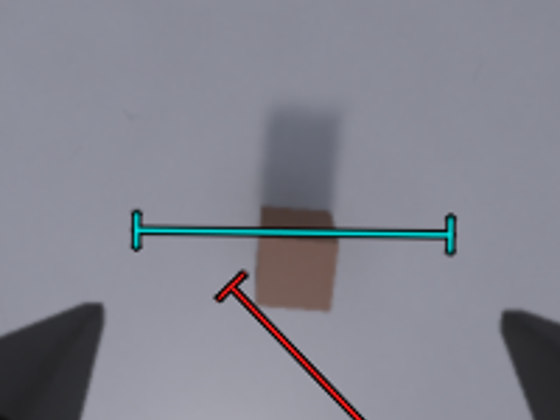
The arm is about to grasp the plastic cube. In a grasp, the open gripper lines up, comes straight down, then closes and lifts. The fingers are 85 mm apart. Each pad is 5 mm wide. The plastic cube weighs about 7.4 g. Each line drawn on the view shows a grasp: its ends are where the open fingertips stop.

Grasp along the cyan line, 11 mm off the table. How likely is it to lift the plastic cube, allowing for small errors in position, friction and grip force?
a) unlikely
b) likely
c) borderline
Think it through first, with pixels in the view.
Open fingertips: (136, 230) and (450, 234)
Way in: clear.
The fingers overlap it by 9 mm from their tips.
Width at the pads: 19 mm
Once gripped, the pads press on it head-on.
Weight: about 7.4 g
Center of mass: (294, 257), 9 mm horizontally from the middle of where it's gripped
The pads can hold that.
Answer: b
